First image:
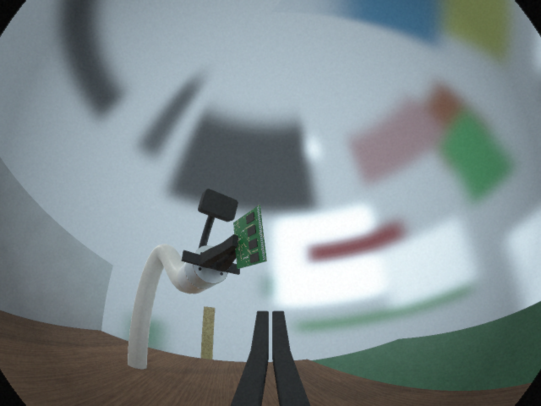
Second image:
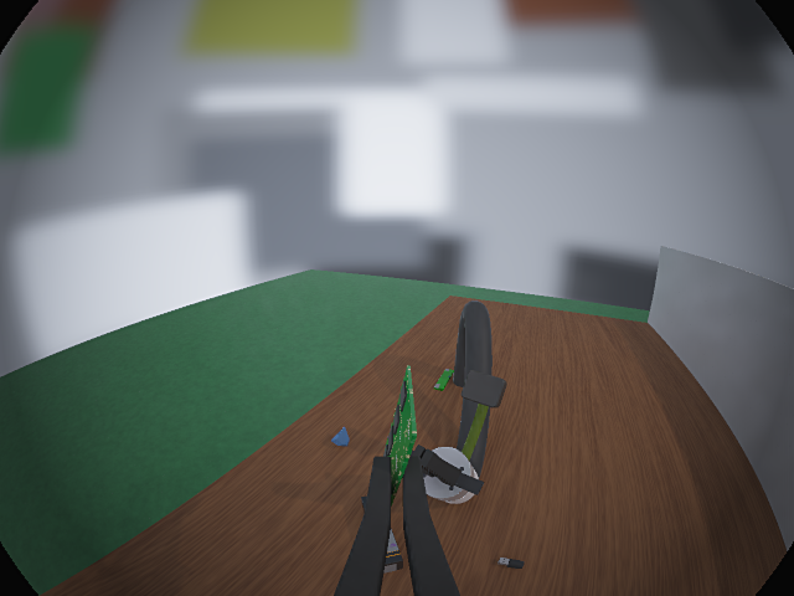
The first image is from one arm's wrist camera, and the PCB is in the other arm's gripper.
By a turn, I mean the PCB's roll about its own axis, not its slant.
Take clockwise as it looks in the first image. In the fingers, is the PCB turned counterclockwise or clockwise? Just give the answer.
counterclockwise
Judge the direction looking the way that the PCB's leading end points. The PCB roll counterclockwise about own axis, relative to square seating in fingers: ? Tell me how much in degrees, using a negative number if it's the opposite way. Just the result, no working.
-13
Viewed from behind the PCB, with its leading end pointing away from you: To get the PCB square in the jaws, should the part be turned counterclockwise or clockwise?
counterclockwise
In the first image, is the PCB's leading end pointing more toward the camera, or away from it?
toward
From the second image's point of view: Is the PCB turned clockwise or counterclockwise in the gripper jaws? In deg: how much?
13 degrees clockwise
